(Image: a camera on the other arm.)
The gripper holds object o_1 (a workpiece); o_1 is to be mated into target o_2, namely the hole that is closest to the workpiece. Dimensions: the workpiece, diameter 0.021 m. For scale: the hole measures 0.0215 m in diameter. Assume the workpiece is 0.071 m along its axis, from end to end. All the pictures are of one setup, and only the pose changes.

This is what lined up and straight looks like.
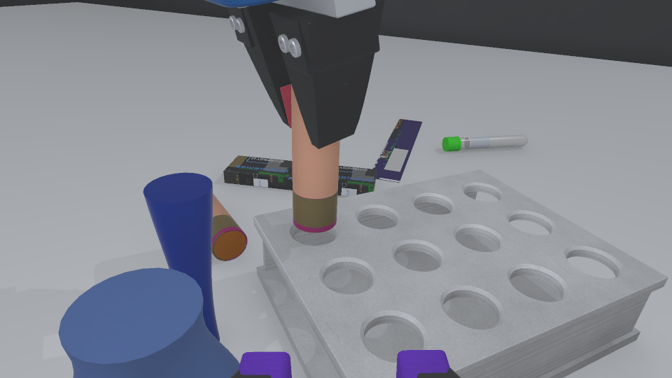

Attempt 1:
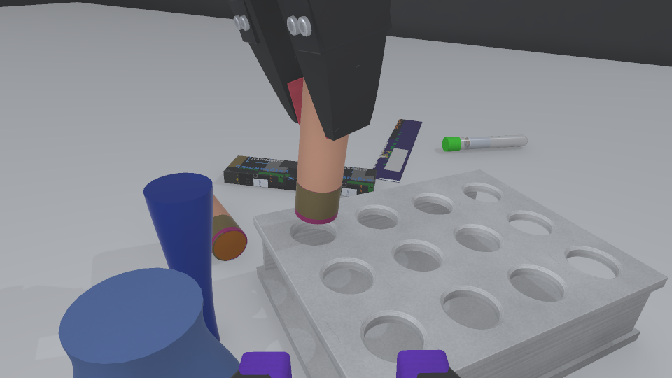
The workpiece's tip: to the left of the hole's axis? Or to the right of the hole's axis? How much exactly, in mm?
0.7 mm right
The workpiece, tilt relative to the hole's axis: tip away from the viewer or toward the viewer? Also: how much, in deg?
6° away
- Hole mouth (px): (314, 231)
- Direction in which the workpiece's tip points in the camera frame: [-0.11, 0.83, 0.55]

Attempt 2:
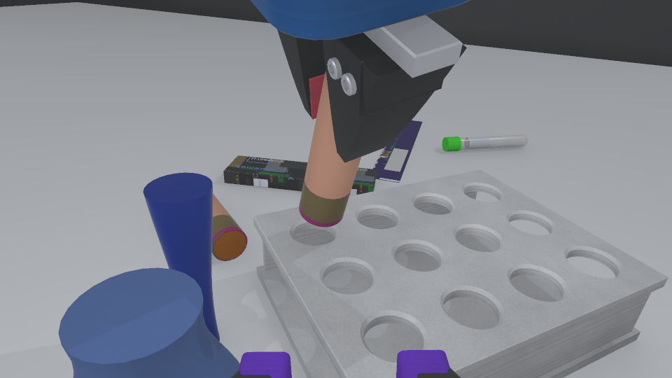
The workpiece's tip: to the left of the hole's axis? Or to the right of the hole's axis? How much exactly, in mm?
3.0 mm right
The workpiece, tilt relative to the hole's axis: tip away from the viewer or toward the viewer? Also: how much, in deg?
16° away
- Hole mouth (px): (314, 231)
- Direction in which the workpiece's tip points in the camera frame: [-0.19, 0.71, 0.67]

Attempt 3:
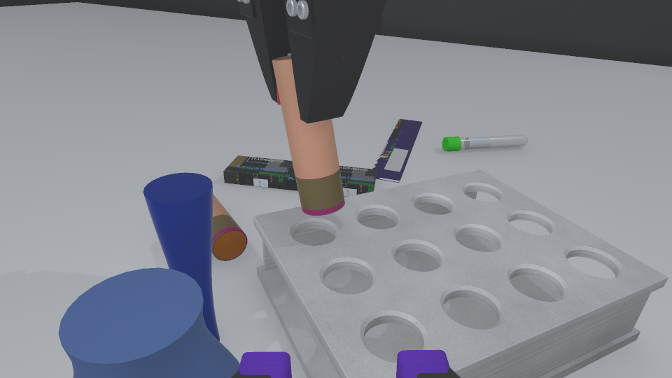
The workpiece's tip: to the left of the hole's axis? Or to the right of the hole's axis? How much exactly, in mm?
4.1 mm right
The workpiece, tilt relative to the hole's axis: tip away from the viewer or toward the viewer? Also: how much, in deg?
6° toward
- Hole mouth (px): (314, 231)
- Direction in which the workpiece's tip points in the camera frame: [0.15, 0.92, 0.37]
